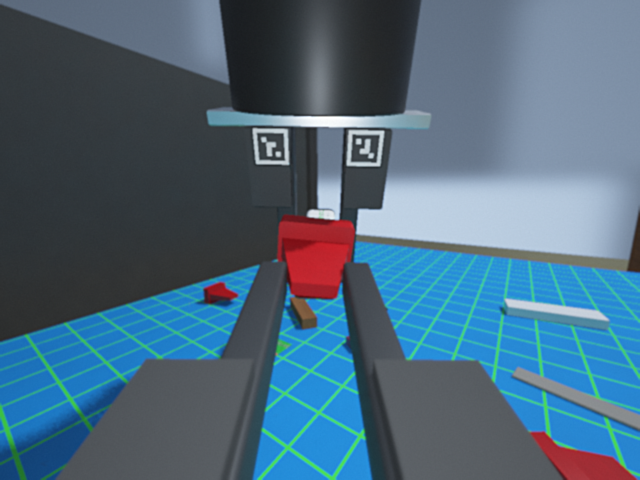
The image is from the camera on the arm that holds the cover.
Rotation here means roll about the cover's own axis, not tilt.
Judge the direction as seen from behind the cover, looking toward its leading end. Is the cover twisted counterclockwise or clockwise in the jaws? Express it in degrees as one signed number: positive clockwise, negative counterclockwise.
5
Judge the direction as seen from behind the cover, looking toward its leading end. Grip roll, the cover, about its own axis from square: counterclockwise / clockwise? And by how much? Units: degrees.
Clockwise, 5°
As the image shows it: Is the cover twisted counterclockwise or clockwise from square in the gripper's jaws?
Clockwise
